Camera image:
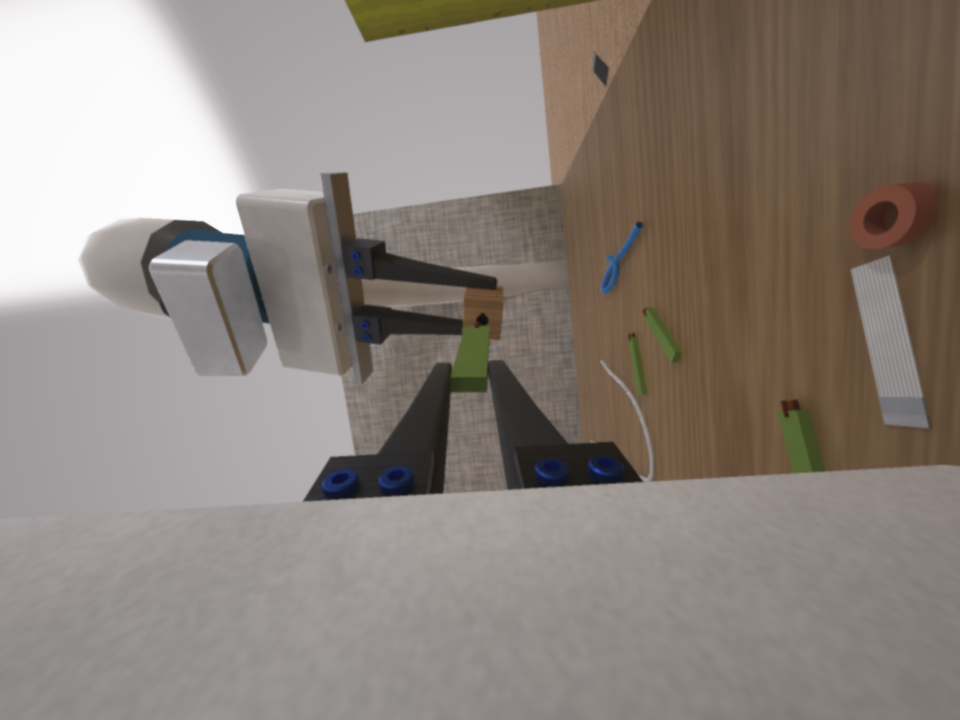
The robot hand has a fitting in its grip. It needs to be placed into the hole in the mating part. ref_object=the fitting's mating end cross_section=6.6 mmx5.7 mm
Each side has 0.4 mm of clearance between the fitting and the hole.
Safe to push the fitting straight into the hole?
Not yet. Swing the fitting's back end 9 degrees farther from the camera, pivoting on its tip. Twist it 5 degrees clockwise, as seen from its back end. Move the fitting 1.7 mm right. Then push it straight in.

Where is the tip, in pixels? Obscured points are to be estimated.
[477, 328]

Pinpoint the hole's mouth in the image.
[482, 320]

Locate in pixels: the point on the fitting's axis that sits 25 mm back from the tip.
[475, 345]

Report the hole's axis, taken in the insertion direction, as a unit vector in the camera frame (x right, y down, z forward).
[0.06, -0.51, 0.86]

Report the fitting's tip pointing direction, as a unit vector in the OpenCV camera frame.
[0.04, -0.37, 0.93]

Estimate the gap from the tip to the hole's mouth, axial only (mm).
10.2

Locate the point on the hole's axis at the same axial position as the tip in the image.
[481, 329]

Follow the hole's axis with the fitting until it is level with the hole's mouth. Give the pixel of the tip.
[479, 319]
